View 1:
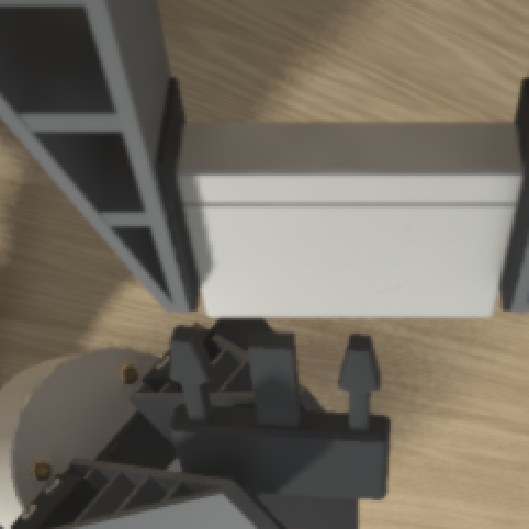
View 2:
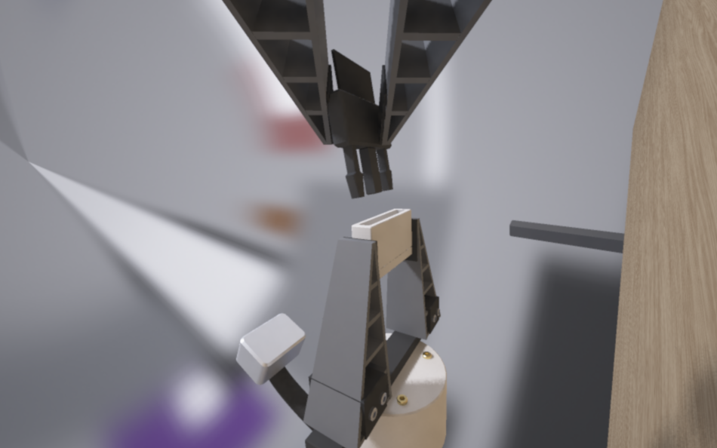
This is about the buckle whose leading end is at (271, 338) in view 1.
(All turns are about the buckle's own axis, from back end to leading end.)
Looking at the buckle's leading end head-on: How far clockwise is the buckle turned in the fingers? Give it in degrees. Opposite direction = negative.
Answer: -29

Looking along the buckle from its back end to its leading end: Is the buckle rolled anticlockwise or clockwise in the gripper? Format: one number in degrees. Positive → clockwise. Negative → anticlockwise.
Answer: 29

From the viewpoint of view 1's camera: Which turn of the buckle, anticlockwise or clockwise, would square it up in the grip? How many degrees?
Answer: 29° clockwise

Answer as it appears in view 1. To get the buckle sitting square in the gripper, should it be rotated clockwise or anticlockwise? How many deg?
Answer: 29° clockwise
